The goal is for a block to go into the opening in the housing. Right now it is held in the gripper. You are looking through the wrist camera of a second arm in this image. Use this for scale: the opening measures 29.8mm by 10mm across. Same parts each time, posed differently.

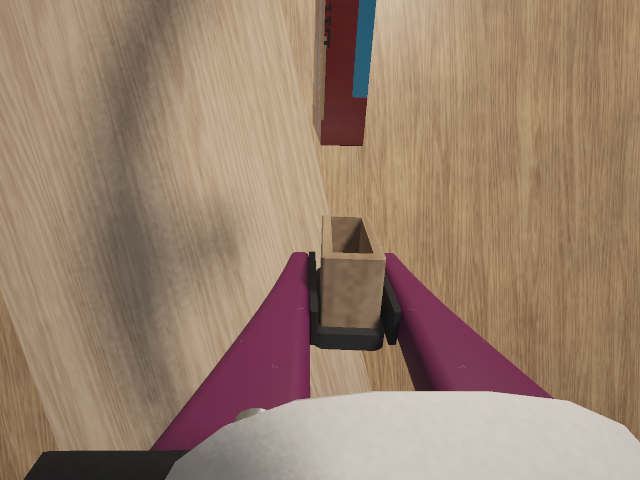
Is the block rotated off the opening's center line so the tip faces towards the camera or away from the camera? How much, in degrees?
7° away
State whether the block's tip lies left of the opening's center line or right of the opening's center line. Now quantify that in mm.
5.5 mm left
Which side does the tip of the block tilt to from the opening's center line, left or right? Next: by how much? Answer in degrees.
1° left
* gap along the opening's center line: 27.2 mm

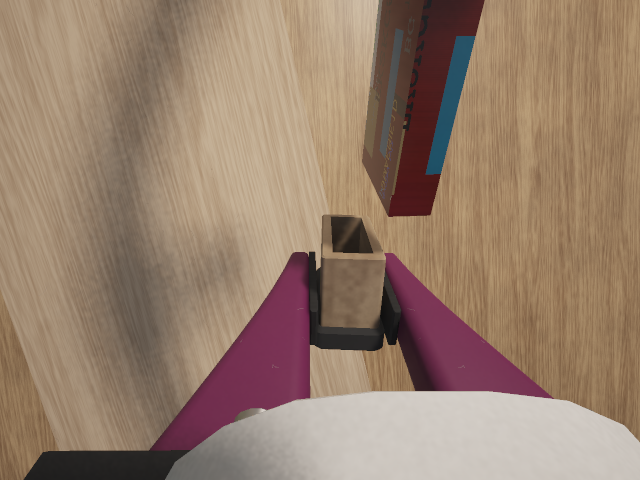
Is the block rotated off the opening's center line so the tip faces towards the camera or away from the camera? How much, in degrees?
15° away
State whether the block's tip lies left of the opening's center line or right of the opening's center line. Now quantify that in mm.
10.1 mm right
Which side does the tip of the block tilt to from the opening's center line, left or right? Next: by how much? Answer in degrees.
2° left
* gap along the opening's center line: 15.2 mm

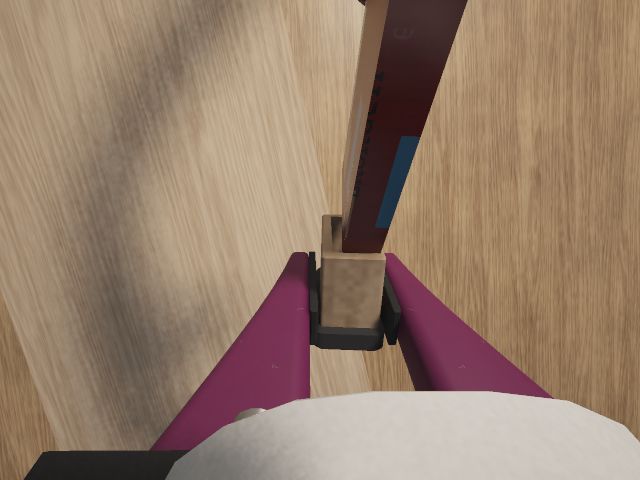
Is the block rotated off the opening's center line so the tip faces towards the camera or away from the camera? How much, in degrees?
31° away
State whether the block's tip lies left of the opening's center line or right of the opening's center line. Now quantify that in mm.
2.3 mm right
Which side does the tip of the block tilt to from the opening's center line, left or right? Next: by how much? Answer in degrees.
5° left
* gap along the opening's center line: 7.8 mm

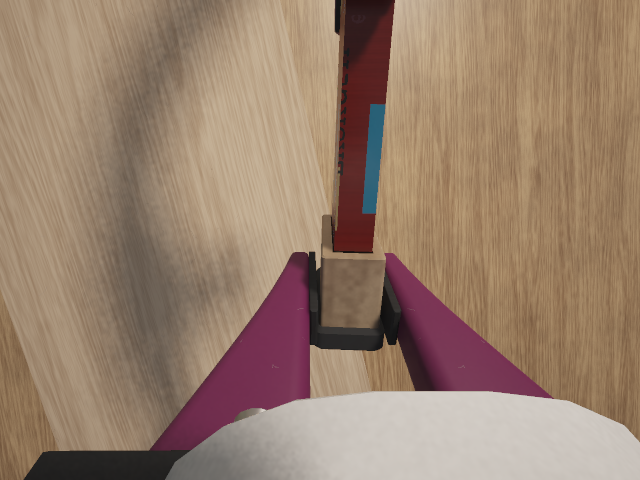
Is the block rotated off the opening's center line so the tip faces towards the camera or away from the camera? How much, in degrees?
0°
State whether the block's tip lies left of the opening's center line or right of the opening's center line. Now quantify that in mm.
0.0 mm
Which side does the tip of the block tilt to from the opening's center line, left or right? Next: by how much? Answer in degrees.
0°
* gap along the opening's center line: 0.1 mm

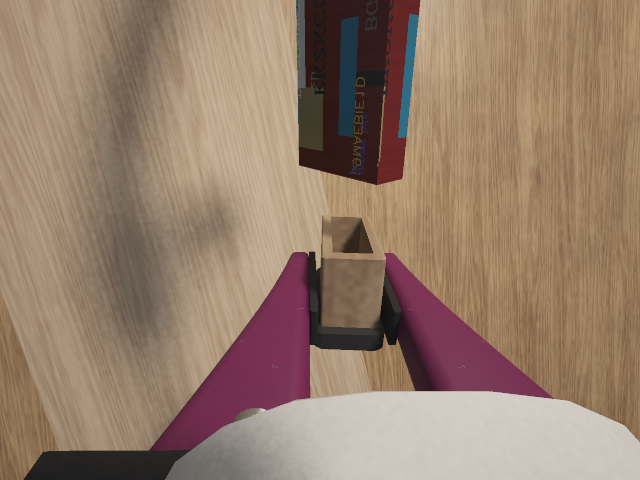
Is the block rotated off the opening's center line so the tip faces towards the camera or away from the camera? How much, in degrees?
3° away
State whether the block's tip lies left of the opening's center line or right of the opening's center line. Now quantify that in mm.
1.7 mm left
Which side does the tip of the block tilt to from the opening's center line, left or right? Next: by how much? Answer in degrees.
1° right
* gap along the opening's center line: 17.3 mm

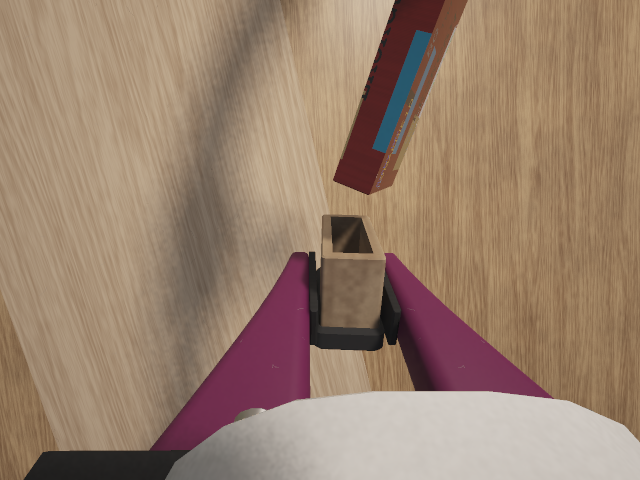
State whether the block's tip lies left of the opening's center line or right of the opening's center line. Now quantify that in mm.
3.7 mm right
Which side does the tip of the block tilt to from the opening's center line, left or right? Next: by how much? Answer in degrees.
16° left
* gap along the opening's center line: 14.2 mm

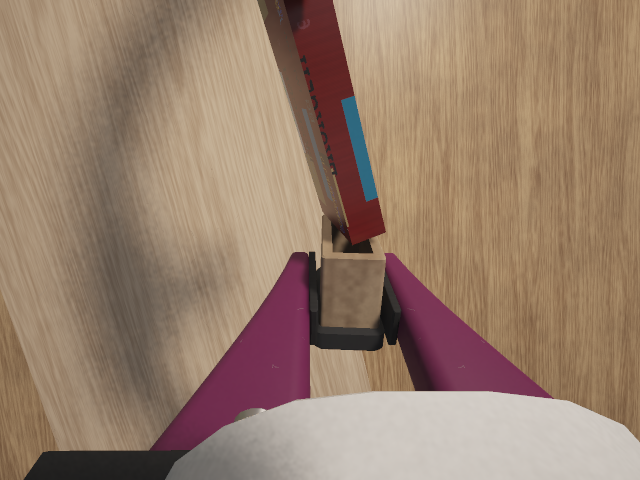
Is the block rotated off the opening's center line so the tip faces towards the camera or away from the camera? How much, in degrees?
7° away
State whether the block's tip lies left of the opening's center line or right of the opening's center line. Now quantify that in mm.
0.1 mm right
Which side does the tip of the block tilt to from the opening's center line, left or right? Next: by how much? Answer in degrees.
17° right
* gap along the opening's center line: 2.2 mm
